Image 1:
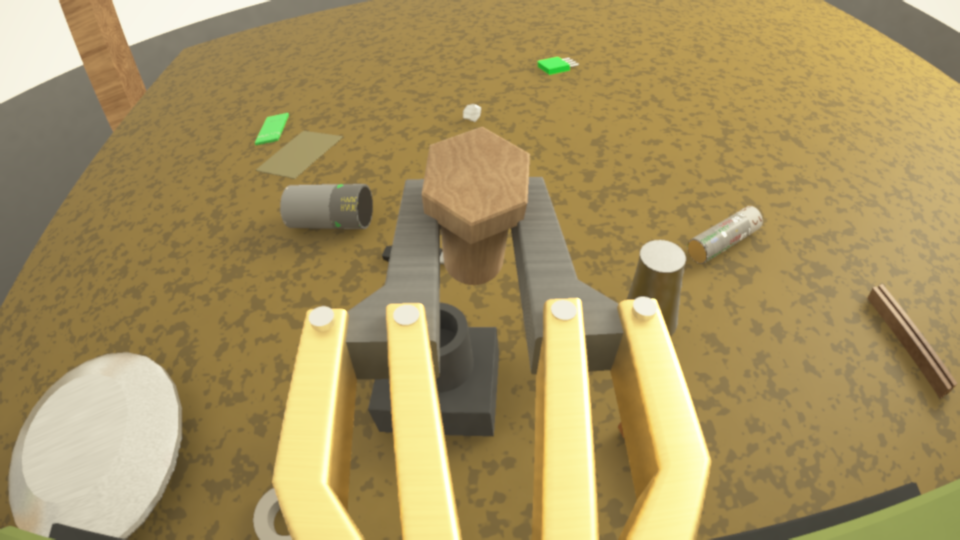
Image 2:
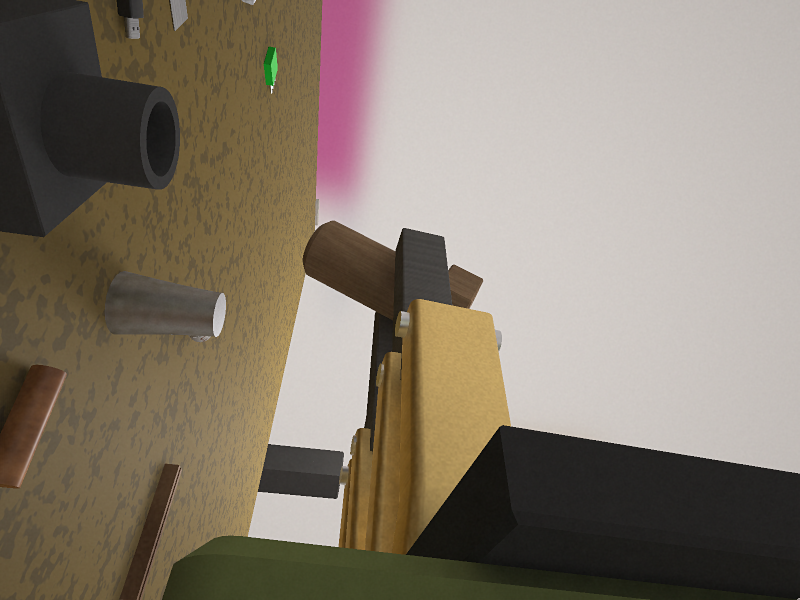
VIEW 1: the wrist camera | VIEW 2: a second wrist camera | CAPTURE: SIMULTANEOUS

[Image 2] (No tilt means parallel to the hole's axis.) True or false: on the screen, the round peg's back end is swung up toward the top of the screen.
False

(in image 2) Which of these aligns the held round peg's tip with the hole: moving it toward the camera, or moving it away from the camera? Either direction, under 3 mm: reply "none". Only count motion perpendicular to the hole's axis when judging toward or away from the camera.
none

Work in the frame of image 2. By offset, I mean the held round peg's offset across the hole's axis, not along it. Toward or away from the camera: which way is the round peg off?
Away from the camera

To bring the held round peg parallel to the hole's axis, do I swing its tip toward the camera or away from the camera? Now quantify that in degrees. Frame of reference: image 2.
Toward, 17 degrees

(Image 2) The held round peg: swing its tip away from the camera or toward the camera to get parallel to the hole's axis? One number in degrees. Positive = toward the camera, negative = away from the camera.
17
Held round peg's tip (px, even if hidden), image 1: [473, 259]
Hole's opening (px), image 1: [431, 328]
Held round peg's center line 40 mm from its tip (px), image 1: [476, 187]
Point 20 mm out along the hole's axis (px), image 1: [422, 291]
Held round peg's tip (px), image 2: [315, 245]
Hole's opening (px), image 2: [161, 139]
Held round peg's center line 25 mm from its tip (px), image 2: [393, 285]
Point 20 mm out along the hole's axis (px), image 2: [238, 151]
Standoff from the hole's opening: 4.32 cm
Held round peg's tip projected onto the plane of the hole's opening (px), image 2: [158, 223]
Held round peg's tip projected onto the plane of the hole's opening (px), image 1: [485, 349]

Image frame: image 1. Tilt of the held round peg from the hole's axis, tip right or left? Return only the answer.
Left

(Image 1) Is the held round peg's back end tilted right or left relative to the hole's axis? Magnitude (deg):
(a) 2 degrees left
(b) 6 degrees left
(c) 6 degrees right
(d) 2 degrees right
d

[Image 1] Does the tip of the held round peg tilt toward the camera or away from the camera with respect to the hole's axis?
Away

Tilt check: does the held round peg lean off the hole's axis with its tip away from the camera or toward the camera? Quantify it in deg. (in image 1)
Away, 24 degrees
